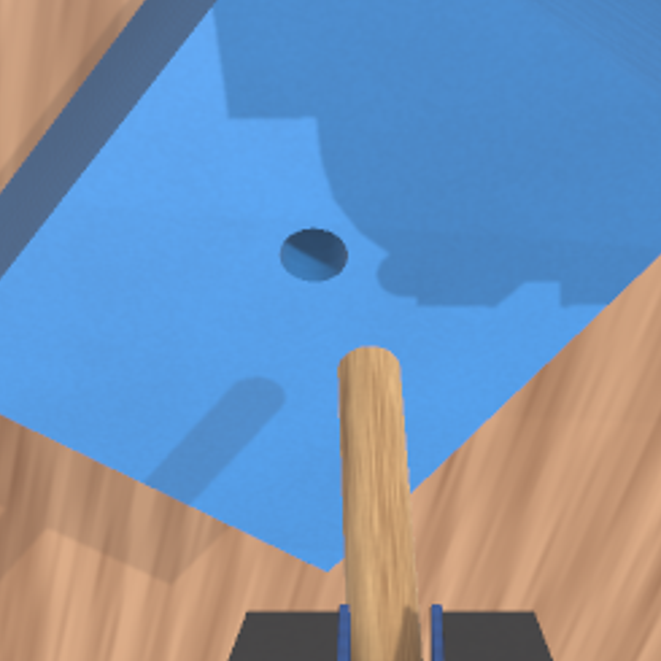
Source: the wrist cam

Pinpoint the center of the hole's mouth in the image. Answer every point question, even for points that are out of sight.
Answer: [313, 255]
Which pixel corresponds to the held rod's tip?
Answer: [369, 369]
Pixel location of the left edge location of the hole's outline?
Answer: [279, 254]
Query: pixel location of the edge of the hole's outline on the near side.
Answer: [314, 228]
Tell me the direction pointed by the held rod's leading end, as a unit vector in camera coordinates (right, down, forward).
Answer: [-0.05, -0.57, 0.82]
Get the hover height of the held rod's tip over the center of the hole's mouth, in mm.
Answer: 12.9
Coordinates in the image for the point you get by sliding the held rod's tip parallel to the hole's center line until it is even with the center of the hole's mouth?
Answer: [369, 282]
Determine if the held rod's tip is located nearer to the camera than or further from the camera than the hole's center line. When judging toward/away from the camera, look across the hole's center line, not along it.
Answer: further
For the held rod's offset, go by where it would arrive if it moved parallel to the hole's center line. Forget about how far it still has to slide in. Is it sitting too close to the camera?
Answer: No
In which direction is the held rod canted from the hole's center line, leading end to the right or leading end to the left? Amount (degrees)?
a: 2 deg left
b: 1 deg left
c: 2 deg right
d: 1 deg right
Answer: a
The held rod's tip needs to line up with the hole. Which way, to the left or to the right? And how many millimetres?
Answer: 5.6 mm left
